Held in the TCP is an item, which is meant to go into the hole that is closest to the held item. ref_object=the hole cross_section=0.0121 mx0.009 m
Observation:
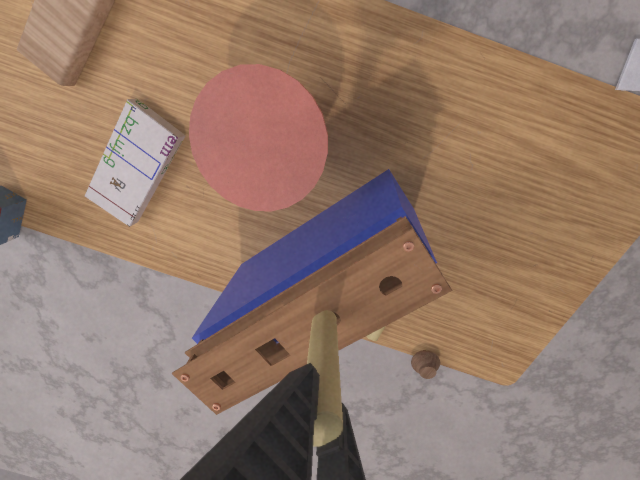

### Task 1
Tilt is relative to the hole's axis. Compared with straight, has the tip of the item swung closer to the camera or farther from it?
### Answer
farther
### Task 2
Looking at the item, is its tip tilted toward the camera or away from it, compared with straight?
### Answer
away
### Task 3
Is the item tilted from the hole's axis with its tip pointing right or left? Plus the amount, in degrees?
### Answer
left, 1°
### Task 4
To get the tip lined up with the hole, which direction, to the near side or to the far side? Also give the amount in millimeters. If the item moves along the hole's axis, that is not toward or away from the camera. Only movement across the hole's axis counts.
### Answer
far side, 3.3 mm
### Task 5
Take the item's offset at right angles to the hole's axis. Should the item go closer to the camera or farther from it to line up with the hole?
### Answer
Farther
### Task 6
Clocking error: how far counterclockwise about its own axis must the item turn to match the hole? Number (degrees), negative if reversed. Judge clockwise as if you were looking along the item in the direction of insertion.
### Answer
+3
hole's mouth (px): (328, 321)
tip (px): (324, 320)
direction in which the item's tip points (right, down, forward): [0.02, -0.19, 0.98]
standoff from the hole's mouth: 4.3 mm
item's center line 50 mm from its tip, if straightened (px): (318, 409)
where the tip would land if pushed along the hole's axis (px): (324, 315)
